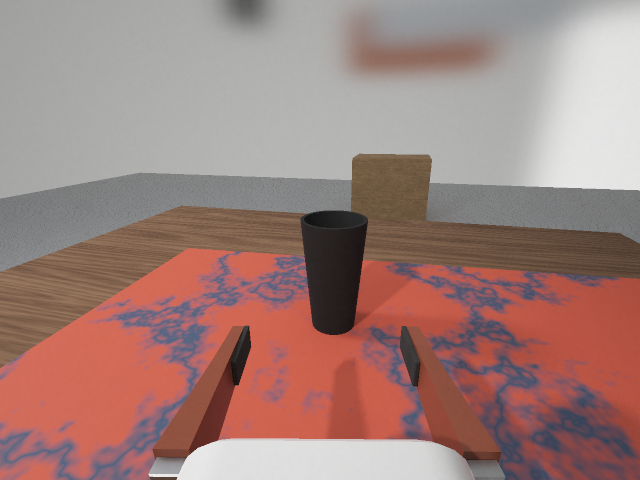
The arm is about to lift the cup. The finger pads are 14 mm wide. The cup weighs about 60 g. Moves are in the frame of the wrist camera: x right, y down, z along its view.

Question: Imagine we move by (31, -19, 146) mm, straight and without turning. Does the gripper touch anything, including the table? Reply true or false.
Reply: true

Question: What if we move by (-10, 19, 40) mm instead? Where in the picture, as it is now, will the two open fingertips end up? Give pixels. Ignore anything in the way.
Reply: (248, 346) and (369, 346)

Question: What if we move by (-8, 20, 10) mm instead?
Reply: (239, 365) and (380, 366)
